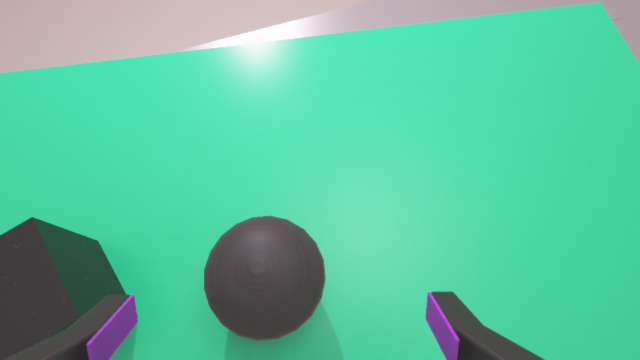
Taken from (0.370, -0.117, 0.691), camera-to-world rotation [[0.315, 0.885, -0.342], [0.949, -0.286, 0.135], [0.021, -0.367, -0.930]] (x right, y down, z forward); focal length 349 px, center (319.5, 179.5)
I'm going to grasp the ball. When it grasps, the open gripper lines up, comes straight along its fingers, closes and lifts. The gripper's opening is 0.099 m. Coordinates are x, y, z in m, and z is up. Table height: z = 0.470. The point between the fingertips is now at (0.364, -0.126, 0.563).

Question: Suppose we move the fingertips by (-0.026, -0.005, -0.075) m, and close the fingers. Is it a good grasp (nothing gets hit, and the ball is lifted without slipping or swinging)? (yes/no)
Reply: yes
